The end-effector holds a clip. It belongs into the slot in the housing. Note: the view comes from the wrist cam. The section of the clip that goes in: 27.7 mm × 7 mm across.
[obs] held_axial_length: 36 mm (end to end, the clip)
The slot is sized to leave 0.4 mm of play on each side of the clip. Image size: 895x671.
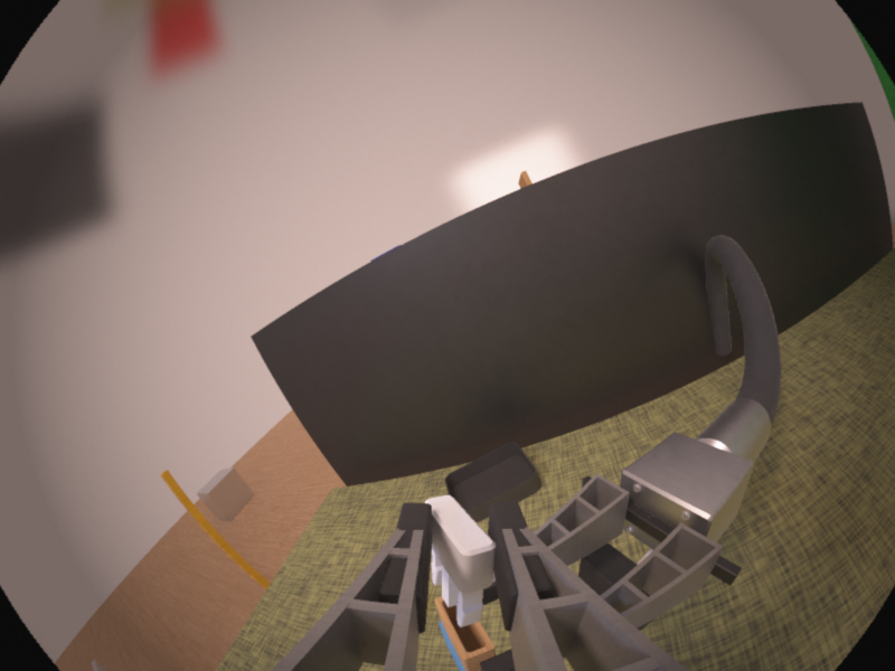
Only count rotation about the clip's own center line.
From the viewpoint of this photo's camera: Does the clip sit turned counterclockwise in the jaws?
yes
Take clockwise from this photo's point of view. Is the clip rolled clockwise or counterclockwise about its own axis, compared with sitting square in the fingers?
counterclockwise
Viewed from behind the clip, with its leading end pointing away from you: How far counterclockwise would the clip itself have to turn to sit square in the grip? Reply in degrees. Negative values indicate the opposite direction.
-22
